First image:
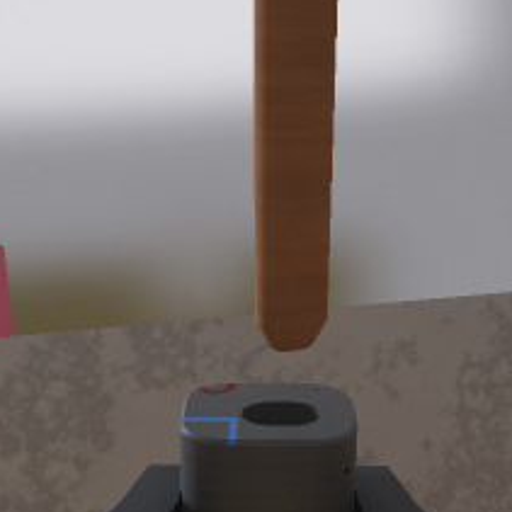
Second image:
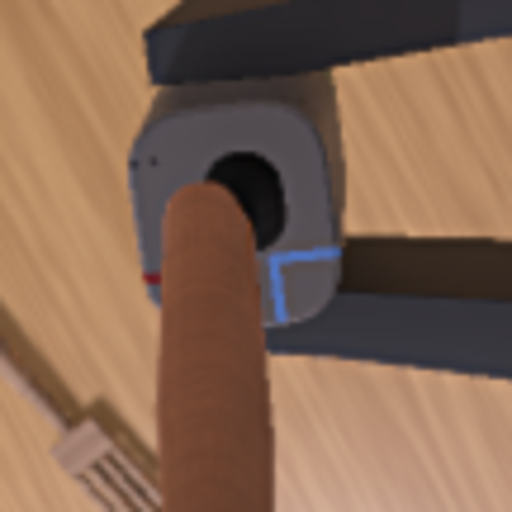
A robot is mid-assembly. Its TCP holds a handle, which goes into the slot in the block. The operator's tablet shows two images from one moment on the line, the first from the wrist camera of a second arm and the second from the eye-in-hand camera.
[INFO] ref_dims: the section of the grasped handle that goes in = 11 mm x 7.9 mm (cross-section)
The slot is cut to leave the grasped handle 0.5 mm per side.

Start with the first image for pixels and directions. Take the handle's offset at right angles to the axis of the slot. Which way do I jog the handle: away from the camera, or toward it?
toward
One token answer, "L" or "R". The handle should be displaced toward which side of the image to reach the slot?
L
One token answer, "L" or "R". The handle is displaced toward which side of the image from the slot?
R
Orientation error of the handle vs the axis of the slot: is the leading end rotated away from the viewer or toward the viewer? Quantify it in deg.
away, 5°
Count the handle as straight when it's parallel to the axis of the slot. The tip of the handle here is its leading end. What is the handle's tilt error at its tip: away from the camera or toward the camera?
The tip is off by 5° away from the camera.
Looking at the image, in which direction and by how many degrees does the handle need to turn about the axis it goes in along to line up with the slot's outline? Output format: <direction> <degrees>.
clockwise 23
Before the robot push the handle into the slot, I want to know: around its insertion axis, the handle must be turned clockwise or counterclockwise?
Clockwise
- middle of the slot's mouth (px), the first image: [281, 413]
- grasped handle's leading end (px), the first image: [290, 344]
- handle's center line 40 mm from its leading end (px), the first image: [294, 65]
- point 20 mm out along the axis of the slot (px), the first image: [282, 285]
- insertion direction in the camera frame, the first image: [-0.01, 0.92, 0.39]
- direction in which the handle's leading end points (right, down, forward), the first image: [-0.01, 0.88, 0.47]
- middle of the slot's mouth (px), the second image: [244, 202]
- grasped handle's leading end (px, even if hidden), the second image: [209, 219]
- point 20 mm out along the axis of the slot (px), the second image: [231, 257]
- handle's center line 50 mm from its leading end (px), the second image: [214, 386]
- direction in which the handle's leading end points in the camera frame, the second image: [-0.04, -0.24, 0.97]
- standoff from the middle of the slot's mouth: 10.0 mm
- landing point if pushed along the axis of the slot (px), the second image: [217, 193]
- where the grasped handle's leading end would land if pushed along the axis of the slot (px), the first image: [289, 405]
